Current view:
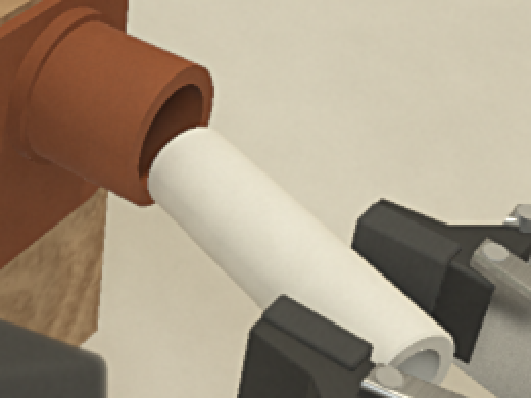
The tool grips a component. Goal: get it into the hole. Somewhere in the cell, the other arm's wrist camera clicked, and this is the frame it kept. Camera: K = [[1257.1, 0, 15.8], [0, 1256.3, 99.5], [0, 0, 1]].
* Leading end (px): x=187, y=167
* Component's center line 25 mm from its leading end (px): x=255, y=231
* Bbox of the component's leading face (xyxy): [148, 127, 226, 207]
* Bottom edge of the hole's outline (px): x=146, y=188
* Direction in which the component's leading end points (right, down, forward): [-0.46, -0.49, 0.74]
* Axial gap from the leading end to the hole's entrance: 5.2 mm
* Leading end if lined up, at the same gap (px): x=191, y=146

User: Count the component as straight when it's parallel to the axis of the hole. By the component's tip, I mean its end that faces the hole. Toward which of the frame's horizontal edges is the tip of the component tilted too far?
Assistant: Toward the top edge

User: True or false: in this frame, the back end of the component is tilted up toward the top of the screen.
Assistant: False

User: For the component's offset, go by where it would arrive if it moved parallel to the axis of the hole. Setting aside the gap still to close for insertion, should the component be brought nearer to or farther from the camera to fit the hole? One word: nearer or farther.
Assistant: nearer

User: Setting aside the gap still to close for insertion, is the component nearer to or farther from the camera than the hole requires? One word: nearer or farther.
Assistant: farther

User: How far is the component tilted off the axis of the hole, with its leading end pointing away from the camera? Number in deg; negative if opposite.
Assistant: 19
